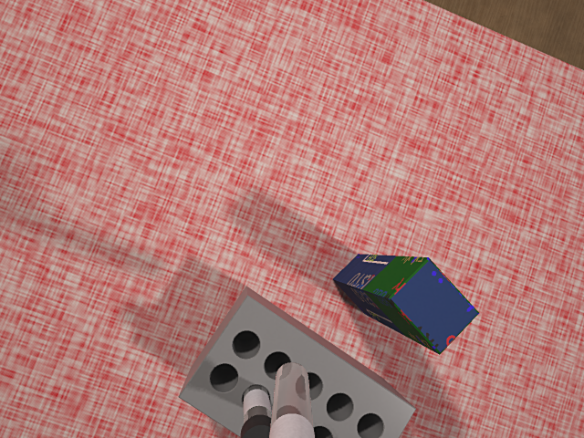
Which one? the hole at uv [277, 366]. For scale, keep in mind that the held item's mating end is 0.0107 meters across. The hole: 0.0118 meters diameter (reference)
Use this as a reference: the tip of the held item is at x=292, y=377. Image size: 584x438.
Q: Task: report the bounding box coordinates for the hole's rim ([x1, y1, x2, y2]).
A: [264, 352, 291, 380]
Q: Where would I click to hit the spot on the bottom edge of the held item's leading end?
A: x=292, y=392
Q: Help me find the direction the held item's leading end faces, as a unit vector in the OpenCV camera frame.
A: [0.00, 0.00, 1.00]
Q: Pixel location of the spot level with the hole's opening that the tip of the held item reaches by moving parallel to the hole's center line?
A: x=280, y=347
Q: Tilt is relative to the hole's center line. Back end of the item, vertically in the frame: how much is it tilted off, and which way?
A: 4°, down
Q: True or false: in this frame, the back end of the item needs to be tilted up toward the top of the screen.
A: True
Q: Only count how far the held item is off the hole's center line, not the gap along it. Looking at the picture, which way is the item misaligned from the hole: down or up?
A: Up
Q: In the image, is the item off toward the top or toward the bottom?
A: Top
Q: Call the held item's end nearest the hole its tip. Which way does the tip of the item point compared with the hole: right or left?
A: Right
